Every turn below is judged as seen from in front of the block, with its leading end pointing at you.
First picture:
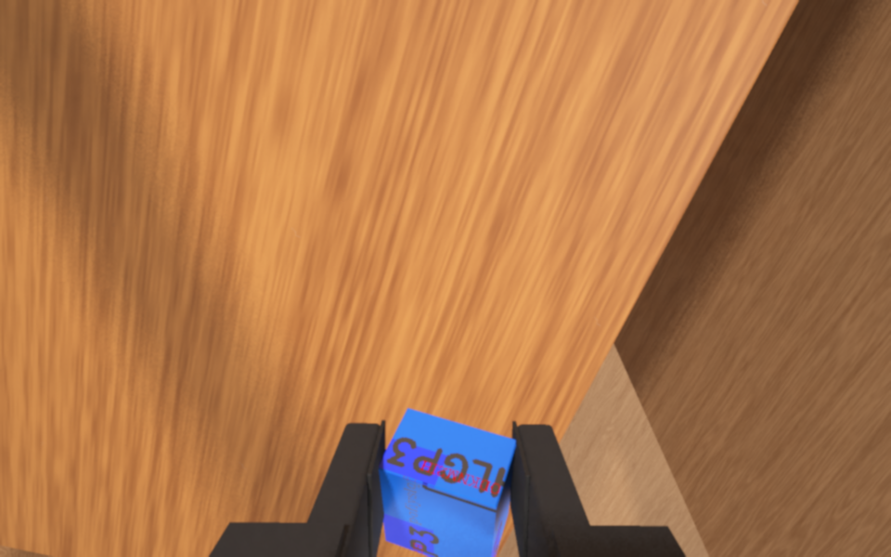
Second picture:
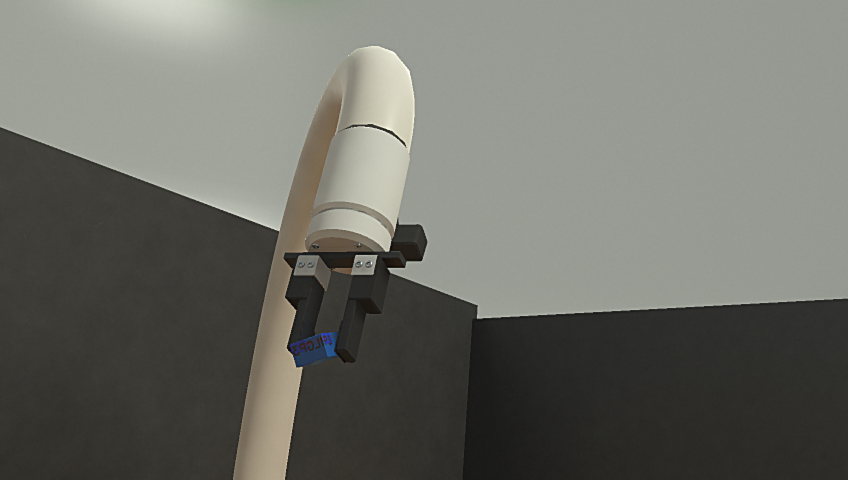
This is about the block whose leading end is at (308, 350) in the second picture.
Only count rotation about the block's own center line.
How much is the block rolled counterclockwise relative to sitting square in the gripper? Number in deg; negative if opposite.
+19

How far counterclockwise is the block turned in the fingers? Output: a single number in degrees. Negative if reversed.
+19

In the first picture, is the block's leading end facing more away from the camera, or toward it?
away
